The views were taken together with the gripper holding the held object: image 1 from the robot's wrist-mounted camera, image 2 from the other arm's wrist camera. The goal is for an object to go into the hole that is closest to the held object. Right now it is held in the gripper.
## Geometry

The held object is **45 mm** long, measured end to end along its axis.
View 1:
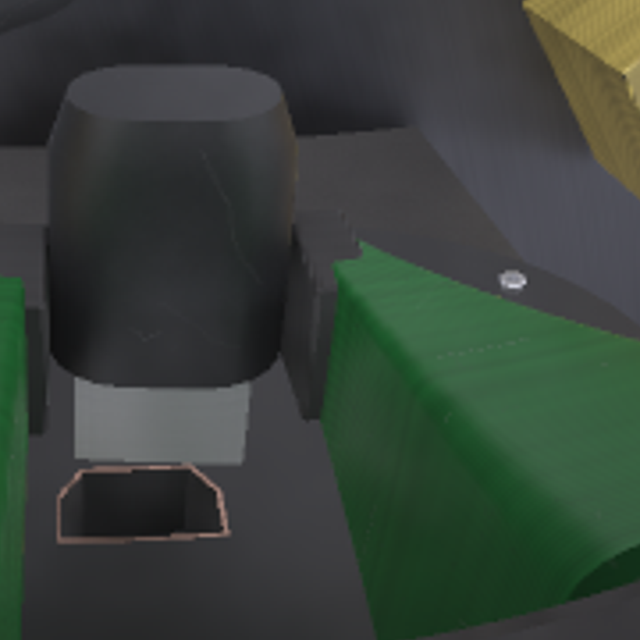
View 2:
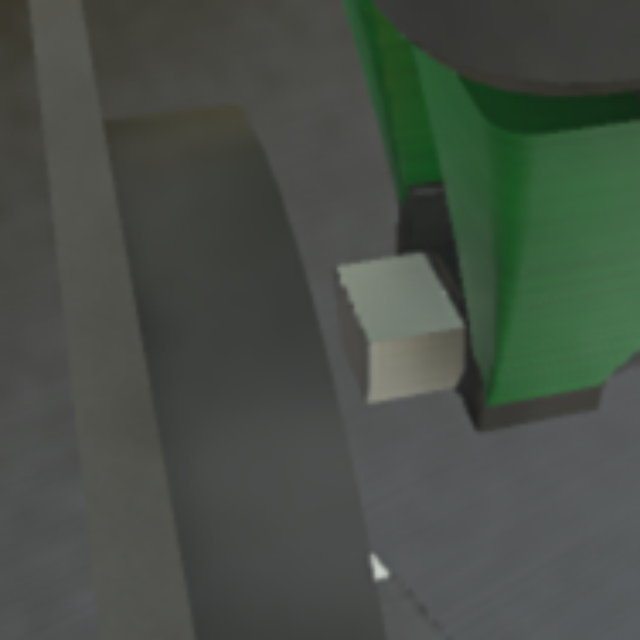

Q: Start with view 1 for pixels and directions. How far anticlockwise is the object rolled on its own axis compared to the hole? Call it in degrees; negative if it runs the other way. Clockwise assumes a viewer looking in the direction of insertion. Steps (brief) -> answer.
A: Across its tip, its midline runs from [80, 426] to [241, 431]
Matched to the hole, that would run from [79, 432] to [240, 425]
So it's rolled about 7° clockwise
Answer: -7
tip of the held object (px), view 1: [160, 430]
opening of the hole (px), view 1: [139, 502]
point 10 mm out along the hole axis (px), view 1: [142, 447]
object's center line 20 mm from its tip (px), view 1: [167, 297]
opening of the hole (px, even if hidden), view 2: [256, 346]
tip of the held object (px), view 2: [351, 340]
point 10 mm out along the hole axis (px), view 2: [328, 334]
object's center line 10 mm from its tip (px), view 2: [422, 327]
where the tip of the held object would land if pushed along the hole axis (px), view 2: [259, 356]
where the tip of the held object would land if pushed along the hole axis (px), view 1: [156, 502]
